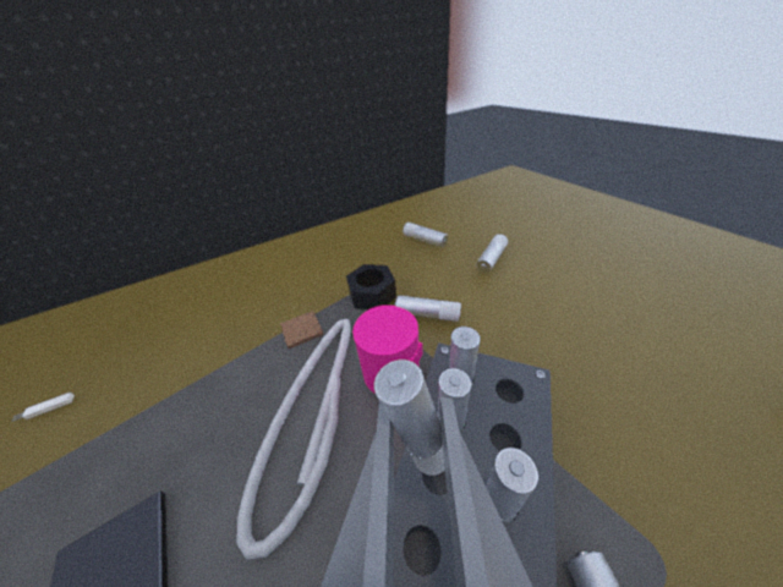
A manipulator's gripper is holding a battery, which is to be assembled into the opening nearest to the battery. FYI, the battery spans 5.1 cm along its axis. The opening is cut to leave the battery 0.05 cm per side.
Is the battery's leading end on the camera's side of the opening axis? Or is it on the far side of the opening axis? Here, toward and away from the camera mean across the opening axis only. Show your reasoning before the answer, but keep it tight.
Tip at [431, 454], opening at [438, 475]
Gap along the axis ≈ 34.9 mm
Pushed straight in, it lands at [431, 484]
Its miss has a component of 10.5 px towards the camera
Scale that way ≈ 2.48 px/mm
Offset = 10.5 / 2.48 = 4.2 mm
=> Camera's side
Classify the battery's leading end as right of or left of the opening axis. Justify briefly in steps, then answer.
Tip at [431, 454], opening at [438, 475]
Gap along the axis ≈ 34.9 mm
Pushed straight in, it lands at [431, 484]
Its miss has a component of 6.9 px left
Scale that way ≈ 2.22 px/mm
Offset = 6.9 / 2.22 = 3.1 mm
=> Left
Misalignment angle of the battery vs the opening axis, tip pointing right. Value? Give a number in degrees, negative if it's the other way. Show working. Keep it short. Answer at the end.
Tip at [431, 454]
50 mm back along its center line: [397, 380]
If it were straight, that would be at [433, 381]
The difference has a component of 35.9 px left
At about 3.59 px/mm, that's 35.9 / 3.59 = 10.0 mm
Its top leans asin(10.0 / 50) = 12° that way, so its tip points right
=> 12
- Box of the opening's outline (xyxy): [422, 457, 455, 495]
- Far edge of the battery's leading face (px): [432, 435]
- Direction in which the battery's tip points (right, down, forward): [0.28, 0.77, 0.58]
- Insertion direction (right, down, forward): [0.09, 0.77, 0.63]
